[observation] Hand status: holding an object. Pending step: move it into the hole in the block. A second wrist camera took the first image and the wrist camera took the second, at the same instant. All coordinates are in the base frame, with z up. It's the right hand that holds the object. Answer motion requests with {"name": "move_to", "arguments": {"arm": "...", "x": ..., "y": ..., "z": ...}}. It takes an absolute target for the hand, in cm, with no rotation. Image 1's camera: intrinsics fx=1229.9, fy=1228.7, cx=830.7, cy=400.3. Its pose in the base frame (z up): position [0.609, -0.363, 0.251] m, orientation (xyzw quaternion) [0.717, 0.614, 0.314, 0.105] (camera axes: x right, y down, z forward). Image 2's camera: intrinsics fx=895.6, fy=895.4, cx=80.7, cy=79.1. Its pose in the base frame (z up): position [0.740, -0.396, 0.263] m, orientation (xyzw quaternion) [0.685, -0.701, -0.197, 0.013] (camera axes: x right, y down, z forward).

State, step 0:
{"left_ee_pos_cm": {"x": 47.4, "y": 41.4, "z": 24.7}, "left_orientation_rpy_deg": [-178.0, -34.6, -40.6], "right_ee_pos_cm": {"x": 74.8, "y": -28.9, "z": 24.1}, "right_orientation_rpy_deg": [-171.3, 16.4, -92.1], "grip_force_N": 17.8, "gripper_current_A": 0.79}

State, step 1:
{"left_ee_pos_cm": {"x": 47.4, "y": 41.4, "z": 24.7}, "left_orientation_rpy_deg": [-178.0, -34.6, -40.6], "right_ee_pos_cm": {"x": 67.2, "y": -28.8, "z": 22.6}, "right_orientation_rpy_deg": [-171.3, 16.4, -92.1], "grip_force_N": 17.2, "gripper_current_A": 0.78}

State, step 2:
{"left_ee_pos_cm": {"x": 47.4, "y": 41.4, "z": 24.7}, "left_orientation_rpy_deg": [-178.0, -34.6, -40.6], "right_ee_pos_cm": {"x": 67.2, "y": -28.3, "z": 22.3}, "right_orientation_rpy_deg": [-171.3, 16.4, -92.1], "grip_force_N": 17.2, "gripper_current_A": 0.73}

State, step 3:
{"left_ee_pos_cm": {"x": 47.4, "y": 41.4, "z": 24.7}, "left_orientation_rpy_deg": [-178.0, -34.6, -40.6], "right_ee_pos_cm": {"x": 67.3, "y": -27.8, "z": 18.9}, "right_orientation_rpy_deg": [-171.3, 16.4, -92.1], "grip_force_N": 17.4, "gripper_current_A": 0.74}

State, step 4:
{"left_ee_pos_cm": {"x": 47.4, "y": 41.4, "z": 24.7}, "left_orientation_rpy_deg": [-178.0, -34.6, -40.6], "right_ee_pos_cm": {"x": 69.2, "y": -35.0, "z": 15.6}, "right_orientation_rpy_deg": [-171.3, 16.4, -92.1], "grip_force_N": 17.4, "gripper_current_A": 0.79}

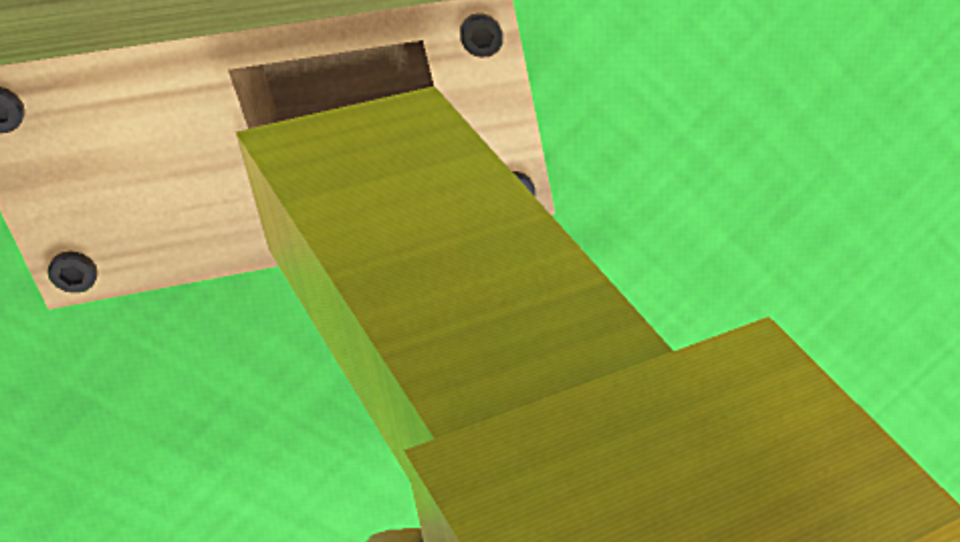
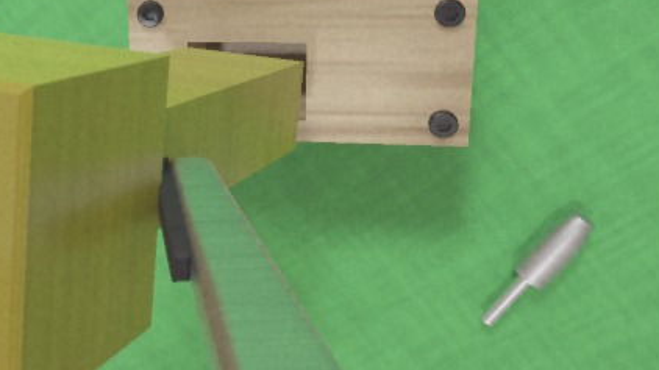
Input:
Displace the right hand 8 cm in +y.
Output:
{"name": "move_to", "arguments": {"arm": "right", "x": 69.2, "y": -27.0, "z": 15.6}}

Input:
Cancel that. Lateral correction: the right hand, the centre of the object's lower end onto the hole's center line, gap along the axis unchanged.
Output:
{"name": "move_to", "arguments": {"arm": "right", "x": 69.0, "y": -35.0, "z": 15.6}}
